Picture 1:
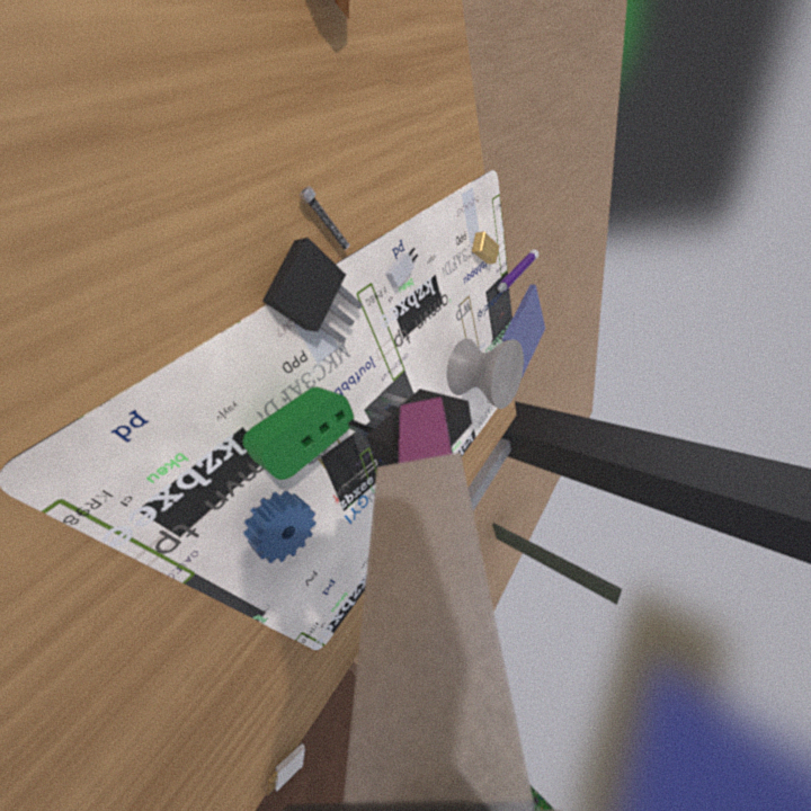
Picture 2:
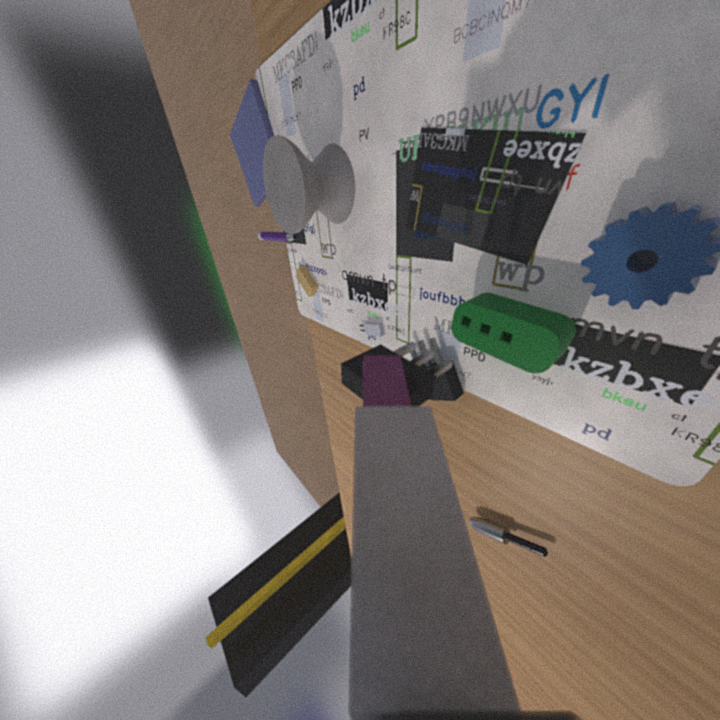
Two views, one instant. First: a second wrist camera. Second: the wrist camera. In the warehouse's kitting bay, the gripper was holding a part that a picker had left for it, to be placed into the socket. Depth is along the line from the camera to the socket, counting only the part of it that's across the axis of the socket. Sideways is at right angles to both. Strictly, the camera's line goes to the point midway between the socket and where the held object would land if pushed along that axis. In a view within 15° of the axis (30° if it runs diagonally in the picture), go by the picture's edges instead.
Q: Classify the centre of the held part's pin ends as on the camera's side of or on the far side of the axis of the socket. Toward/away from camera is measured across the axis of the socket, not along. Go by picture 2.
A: far side
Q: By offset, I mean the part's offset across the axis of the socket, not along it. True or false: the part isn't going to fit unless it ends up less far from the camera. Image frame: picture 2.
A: True
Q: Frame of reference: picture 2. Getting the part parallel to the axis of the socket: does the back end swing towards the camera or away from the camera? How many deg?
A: 0.0°
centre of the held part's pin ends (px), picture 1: (368, 410)
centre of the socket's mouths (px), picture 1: (325, 428)
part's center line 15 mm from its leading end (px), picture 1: (388, 417)
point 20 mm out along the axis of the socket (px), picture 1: (346, 439)
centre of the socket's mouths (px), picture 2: (484, 329)
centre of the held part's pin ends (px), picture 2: (430, 353)
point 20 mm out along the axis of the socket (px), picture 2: (465, 341)
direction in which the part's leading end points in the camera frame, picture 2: [0.76, -0.38, 0.54]
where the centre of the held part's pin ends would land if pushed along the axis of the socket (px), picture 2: (458, 337)
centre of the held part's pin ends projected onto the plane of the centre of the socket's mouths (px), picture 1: (336, 398)
